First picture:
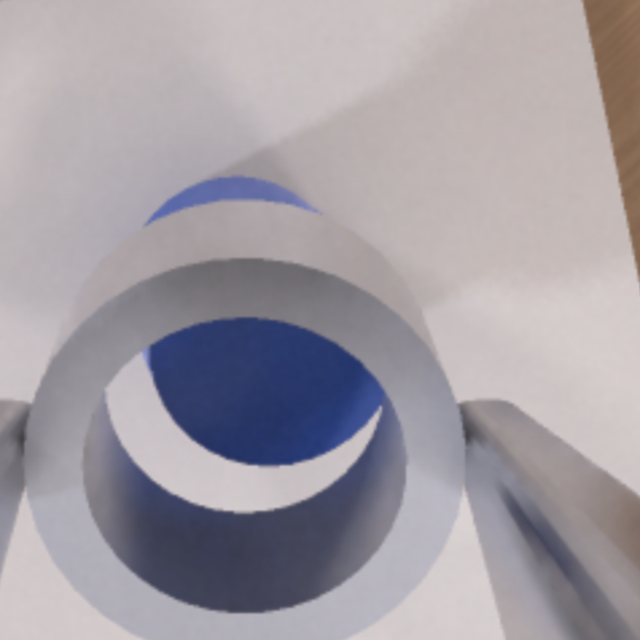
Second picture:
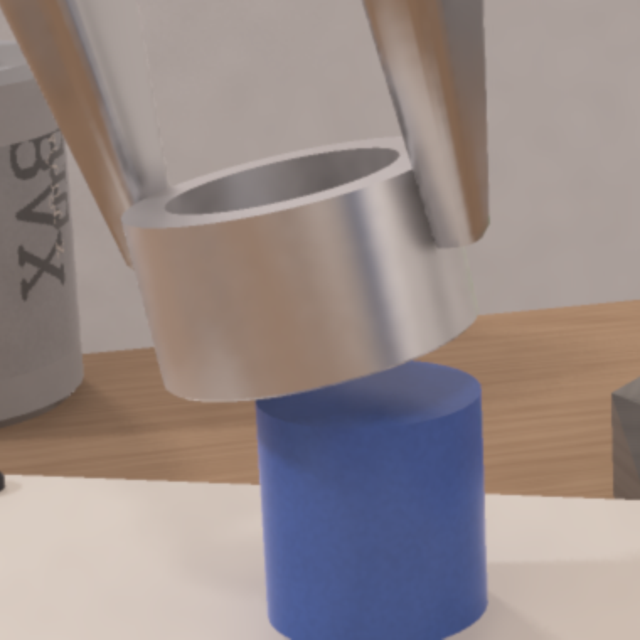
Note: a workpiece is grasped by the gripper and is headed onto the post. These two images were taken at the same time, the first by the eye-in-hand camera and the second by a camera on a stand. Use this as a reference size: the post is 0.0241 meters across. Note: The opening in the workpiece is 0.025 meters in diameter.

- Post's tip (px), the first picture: [277, 344]
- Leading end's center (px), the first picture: [244, 386]
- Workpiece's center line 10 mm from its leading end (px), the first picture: [244, 429]
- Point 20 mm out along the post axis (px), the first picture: [326, 410]
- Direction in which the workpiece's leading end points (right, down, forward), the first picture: [0.00, -0.37, 0.93]
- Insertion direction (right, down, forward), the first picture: [-0.17, -0.30, 0.94]
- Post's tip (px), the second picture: [368, 392]
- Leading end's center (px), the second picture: [323, 346]
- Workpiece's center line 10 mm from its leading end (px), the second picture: [301, 256]
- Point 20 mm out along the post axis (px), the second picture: [360, 210]
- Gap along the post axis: 5 mm
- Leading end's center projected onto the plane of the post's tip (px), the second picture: [325, 393]
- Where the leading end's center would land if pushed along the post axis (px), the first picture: [234, 369]

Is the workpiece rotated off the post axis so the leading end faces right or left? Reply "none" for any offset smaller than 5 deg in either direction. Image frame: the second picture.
Right

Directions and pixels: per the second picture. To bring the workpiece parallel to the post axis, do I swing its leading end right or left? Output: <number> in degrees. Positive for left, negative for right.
10

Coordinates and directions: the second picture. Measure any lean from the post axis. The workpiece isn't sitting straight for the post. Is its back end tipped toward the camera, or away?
Away

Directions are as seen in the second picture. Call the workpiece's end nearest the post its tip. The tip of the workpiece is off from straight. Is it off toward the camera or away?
toward
